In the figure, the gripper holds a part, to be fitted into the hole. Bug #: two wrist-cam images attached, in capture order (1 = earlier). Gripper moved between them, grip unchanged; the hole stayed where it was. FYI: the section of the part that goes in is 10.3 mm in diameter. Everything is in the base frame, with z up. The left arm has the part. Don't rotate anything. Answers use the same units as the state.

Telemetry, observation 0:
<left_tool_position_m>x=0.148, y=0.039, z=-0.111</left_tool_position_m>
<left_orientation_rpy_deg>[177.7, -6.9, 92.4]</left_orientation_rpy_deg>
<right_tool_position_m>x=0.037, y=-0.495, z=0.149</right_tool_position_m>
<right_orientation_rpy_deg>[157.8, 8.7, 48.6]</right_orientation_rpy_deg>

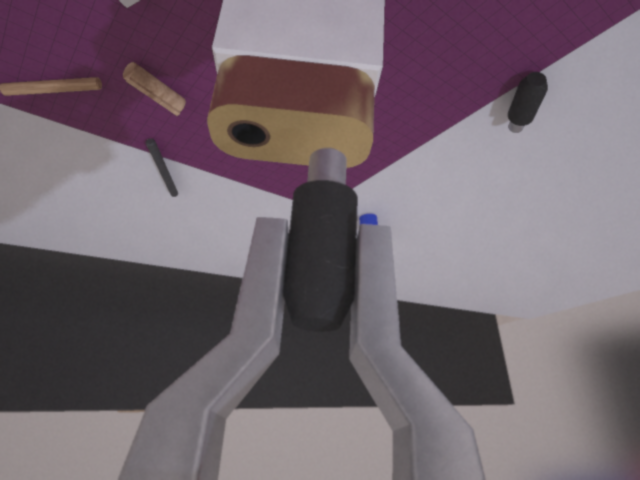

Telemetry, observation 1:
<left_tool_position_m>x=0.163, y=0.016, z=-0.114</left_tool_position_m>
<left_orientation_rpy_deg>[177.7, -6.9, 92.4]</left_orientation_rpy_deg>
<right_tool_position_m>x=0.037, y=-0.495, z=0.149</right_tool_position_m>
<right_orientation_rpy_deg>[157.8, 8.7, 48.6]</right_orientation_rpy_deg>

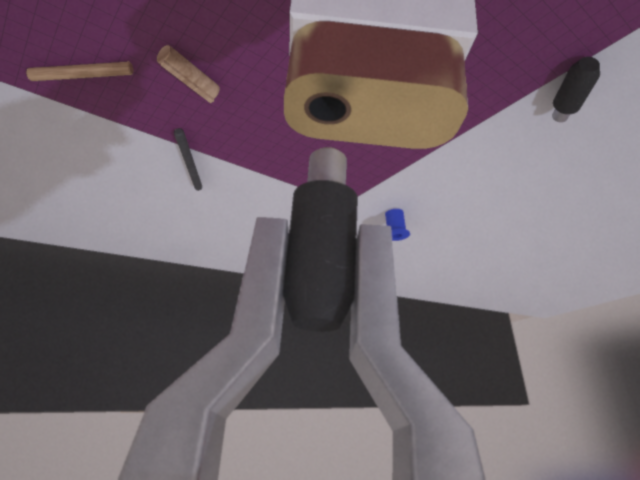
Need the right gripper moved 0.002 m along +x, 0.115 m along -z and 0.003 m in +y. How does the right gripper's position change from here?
x=0.002, y=0.003, z=-0.115
